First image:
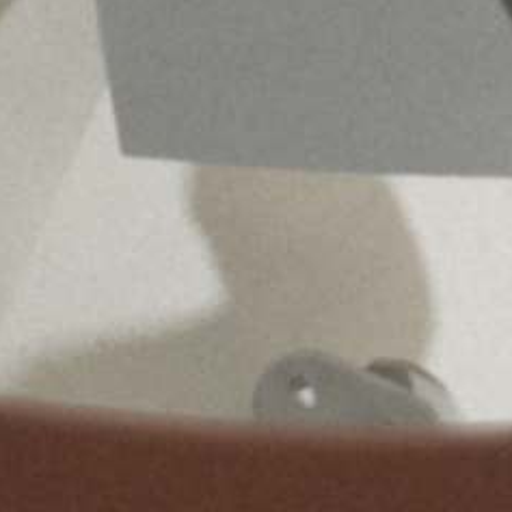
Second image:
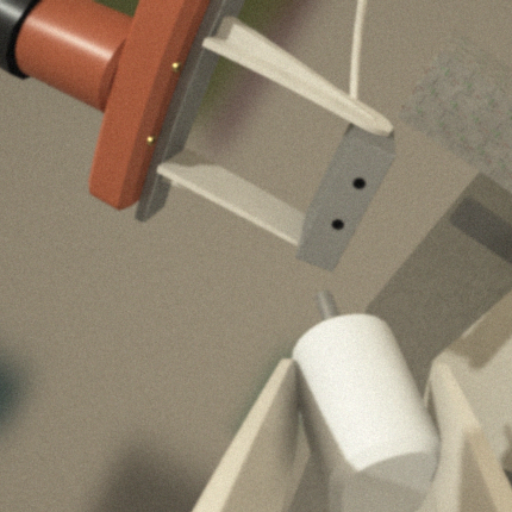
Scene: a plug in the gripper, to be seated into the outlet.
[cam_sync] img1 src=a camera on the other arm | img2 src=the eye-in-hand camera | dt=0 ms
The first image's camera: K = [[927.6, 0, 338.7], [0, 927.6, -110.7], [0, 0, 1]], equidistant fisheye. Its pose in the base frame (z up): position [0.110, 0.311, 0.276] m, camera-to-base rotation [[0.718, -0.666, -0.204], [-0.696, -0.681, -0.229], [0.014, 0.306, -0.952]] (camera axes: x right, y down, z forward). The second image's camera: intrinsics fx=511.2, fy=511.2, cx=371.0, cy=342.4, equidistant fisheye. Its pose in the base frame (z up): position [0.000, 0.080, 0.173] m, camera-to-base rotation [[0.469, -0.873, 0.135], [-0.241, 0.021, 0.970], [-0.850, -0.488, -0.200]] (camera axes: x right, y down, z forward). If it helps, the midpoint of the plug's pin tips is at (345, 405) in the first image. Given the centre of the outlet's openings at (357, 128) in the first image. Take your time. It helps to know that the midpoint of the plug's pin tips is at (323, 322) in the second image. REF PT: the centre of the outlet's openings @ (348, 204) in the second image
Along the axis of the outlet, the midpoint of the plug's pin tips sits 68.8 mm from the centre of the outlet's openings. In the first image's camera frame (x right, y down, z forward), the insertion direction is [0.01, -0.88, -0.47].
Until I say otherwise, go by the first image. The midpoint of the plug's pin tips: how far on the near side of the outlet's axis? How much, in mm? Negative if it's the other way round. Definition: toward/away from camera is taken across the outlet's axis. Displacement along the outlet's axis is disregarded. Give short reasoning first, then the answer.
The first image: tip at (345, 405), outlet at (357, 128)
The second image: tip at (323, 322), outlet at (348, 204)
Let g be the gap along the axis, d the offset away from the first image's camera, and s the offset to the right in the first image
s ≈ -0.4 mm
In the first image it looks 53.0 mm out along the axis: 0.74 g - 0.67 d = 53.0
In the second image it looks -3.3 mm across the axis (right is positive): 0.93 d + 0.36 s = -3.3
Solving: g = 68.5 mm, d = -3.4 mm
=> 3.4

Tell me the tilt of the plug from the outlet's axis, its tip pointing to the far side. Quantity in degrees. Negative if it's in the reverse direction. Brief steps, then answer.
Tip at (345, 405)
20 mm back along its center line: (347, 422)
If it were straight, that would be at (343, 452)
The difference has a component of 27.9 px to the far side
At about 4.11 px/mm, that's 27.9 / 4.11 = 6.8 mm
Its tail end leans asin(6.8 / 20) = 20° that way, so its tip points to the near side
=> -20

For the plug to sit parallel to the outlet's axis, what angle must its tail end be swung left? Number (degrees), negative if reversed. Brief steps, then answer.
Tip at (345, 405)
20 mm back along its center line: (347, 422)
If it were straight, that would be at (343, 452)
The difference has a component of 3.1 px right
At about 4.96 px/mm, that's 3.1 / 4.96 = 0.6 mm
Its tail end leans asin(0.6 / 20) = 2° that way, so its tip points left
=> 2

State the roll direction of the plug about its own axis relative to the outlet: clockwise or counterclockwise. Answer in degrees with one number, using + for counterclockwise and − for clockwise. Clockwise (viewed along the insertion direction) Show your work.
Across its tip, its midline runs from (290, 378) to (401, 431)
Matched to the outlet, that would run from (282, 401) to (408, 407)
So it's rolled about 24° counterclockwise
=> 24

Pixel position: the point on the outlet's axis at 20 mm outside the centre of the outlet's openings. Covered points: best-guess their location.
(354, 224)

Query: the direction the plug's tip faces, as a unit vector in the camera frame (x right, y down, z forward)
[-0.03, -0.67, -0.74]

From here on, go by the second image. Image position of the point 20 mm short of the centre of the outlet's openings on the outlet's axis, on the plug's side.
(345, 231)

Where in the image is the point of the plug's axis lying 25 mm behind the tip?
(351, 399)

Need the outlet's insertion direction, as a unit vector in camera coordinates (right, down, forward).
[0.01, -0.67, 0.74]

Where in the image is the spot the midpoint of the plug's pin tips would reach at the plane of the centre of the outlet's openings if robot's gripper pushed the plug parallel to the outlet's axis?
(339, 201)

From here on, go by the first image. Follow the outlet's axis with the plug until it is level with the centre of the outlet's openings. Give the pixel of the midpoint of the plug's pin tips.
(353, 144)

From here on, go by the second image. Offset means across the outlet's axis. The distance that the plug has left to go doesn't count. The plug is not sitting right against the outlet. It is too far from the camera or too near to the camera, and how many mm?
Too near to the camera, by 0.7 mm.

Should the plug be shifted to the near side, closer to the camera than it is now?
No
